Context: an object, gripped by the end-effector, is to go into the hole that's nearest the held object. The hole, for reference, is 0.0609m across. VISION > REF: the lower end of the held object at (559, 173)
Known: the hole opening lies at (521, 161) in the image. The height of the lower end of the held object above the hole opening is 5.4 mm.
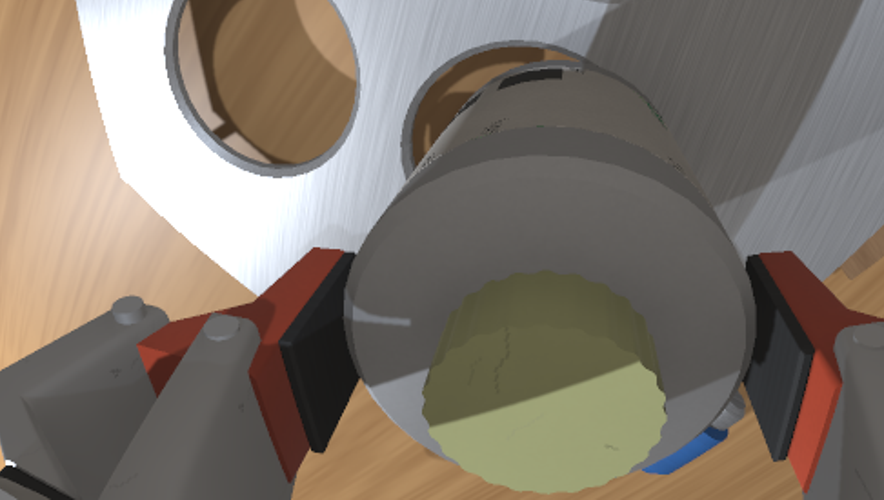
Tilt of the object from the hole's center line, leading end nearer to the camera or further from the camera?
further

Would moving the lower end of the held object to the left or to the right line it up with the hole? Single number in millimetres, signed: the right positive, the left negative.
-10

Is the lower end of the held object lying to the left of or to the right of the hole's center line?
right

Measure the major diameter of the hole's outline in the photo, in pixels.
232

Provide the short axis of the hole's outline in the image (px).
208

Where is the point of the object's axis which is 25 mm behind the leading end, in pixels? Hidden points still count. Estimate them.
(556, 214)

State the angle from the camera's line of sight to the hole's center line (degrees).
26

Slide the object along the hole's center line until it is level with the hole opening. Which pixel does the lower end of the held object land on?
(559, 164)

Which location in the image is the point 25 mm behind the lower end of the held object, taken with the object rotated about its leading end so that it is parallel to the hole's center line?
(555, 226)
